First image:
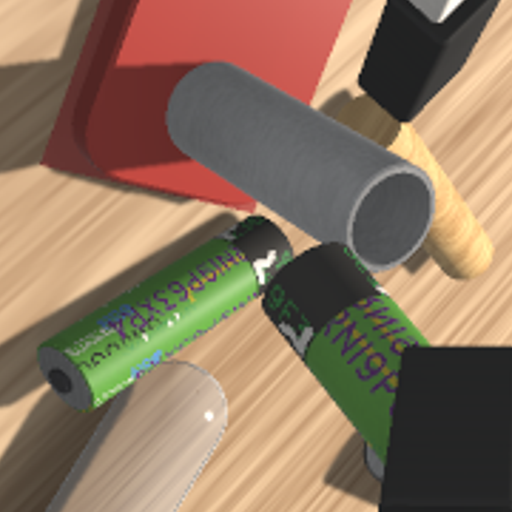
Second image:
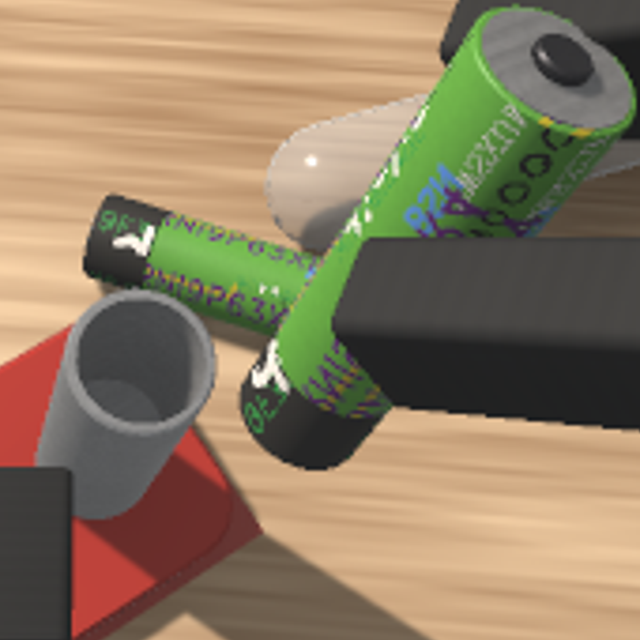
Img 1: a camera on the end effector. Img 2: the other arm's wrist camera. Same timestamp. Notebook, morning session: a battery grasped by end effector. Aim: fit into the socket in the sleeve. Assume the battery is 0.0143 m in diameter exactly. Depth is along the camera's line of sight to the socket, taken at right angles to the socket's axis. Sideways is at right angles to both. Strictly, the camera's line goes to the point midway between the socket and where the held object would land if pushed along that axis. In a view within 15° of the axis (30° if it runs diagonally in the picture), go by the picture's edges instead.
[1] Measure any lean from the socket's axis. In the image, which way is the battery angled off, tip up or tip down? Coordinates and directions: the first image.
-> Tip up

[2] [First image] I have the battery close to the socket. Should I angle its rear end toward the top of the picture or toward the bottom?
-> Top

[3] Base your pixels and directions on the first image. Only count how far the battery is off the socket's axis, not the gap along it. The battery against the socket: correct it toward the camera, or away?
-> away

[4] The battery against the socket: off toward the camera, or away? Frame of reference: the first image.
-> toward the camera

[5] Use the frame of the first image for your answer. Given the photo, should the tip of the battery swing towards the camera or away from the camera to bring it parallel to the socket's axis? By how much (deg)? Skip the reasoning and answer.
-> away, 14.0°

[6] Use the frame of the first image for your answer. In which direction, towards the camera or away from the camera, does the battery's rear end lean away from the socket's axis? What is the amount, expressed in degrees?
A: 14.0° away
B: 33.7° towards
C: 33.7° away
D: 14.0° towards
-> A

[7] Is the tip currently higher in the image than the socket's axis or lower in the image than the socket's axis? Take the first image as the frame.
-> lower

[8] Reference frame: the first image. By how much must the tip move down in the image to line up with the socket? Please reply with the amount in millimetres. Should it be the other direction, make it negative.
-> -14
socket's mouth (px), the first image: (392, 219)
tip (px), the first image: (306, 279)
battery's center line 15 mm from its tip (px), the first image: (370, 358)
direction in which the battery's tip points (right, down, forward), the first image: [-0.63, -0.70, 0.34]
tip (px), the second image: (299, 415)
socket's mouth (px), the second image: (141, 360)
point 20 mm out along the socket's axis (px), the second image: (171, 295)
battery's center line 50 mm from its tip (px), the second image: (557, 66)
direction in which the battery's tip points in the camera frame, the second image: [-0.28, 0.52, 0.81]
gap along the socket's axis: 4 mm
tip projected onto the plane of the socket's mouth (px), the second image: (289, 425)
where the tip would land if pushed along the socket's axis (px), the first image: (289, 267)
